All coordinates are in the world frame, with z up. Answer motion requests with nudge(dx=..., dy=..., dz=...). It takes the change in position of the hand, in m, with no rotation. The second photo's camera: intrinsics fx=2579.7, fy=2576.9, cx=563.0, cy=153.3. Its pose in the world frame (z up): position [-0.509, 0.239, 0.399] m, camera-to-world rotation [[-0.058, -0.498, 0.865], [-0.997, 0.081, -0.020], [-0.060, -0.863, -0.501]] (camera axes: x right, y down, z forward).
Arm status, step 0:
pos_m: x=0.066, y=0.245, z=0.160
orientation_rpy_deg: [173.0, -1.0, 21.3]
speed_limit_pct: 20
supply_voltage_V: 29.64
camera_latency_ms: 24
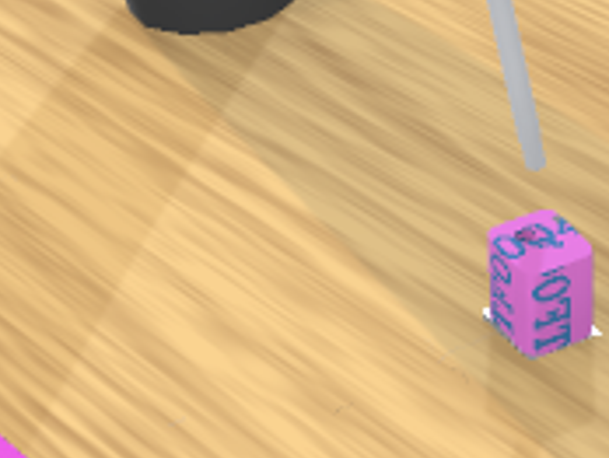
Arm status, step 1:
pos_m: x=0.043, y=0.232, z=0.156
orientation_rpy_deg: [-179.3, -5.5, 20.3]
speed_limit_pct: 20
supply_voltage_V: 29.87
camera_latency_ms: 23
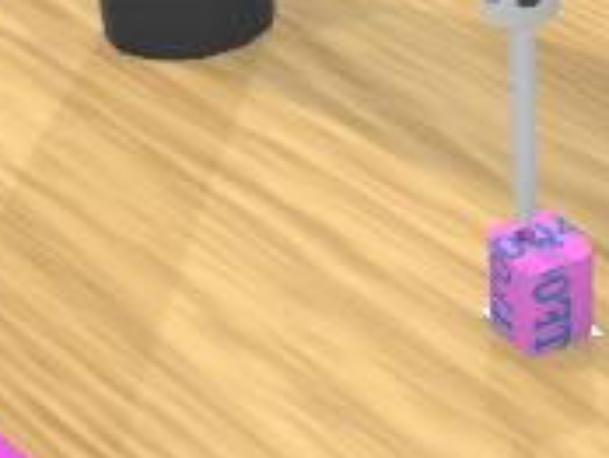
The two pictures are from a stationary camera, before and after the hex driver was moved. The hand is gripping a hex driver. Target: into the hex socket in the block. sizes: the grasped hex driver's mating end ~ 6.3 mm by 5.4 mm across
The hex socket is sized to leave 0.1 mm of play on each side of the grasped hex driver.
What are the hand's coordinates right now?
x=0.043, y=0.232, z=0.156
